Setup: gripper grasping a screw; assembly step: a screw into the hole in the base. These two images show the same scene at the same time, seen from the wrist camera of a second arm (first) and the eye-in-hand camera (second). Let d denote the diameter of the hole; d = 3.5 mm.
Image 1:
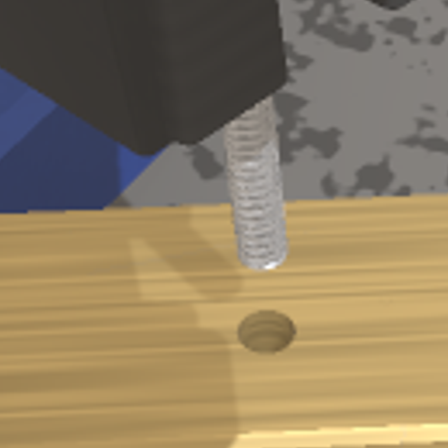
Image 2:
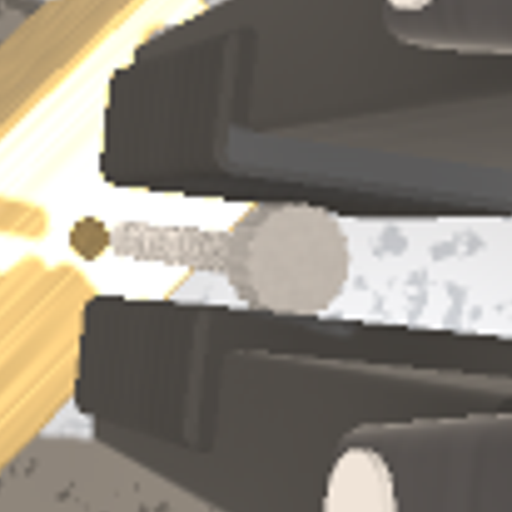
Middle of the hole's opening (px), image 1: (266, 331)
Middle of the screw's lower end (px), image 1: (262, 253)
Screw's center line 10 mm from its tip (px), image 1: (249, 129)
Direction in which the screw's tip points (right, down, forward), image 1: [0.01, 0.59, 0.80]
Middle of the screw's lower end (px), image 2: (125, 239)
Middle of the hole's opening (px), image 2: (89, 238)
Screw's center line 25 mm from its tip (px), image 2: (288, 260)
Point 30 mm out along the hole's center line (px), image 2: (283, 242)
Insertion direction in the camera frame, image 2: [-0.40, -0.02, 0.92]
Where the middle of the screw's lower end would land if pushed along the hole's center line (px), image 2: (89, 238)
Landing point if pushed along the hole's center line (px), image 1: (266, 332)
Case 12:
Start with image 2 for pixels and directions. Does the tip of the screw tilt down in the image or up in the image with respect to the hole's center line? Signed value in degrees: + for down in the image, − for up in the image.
-2
